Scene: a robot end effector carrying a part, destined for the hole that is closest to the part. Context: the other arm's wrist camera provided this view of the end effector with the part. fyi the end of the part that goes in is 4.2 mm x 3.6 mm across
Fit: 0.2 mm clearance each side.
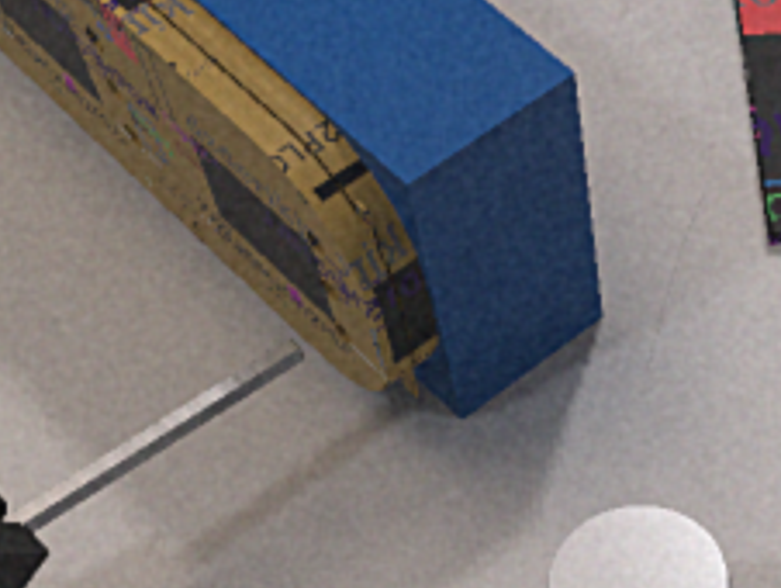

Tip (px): [296, 349]
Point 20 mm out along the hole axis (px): [231, 411]
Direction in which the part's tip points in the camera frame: [0.71, -0.57, 0.42]
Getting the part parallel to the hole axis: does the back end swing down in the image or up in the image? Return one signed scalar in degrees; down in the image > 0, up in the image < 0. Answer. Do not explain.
2
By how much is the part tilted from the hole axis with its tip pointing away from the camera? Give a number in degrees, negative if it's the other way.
3
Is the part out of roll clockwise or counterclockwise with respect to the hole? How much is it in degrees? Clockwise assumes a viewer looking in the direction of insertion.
Hard to tell from this view: somewhere between 43° clockwise and 12° counterclockwise. A closer look or another angle would help.
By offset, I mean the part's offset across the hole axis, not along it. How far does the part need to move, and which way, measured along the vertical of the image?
1.9 mm toward the bottom
